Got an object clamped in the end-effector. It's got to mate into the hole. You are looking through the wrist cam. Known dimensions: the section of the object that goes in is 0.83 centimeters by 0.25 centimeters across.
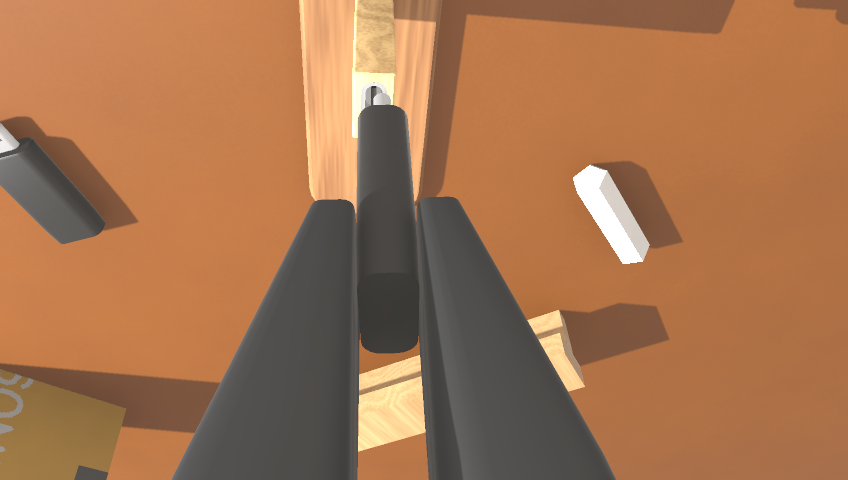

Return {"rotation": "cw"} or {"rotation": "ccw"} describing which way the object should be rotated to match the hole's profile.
{"rotation": "cw"}
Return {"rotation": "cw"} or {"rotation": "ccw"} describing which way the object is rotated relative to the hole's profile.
{"rotation": "ccw"}
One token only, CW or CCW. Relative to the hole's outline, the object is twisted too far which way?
CCW
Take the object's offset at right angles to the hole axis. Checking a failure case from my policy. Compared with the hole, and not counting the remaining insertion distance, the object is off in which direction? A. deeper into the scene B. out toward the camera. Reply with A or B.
B
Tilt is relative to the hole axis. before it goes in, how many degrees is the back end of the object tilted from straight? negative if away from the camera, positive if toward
+2°
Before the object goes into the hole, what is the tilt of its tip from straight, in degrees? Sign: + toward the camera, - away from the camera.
-2°
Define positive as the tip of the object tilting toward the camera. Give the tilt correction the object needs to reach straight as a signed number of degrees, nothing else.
2
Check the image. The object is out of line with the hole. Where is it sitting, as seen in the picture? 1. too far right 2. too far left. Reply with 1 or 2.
1
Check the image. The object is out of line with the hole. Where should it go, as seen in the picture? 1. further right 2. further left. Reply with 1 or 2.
2
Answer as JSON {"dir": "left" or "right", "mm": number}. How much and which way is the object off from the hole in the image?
{"dir": "right", "mm": 1.3}
